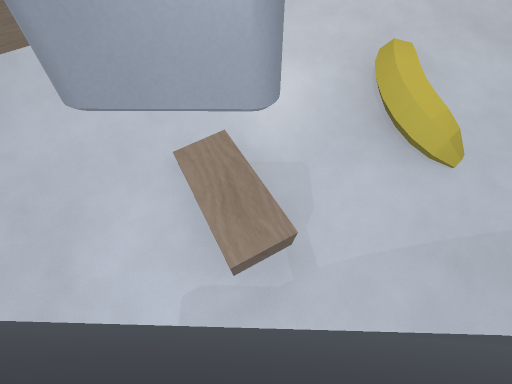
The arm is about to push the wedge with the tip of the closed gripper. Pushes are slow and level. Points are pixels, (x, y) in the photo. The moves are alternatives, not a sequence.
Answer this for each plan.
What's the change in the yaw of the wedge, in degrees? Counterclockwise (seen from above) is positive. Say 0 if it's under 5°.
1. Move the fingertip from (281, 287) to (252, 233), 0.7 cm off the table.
0
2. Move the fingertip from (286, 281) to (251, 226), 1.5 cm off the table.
0
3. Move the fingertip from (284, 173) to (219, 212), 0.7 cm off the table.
33
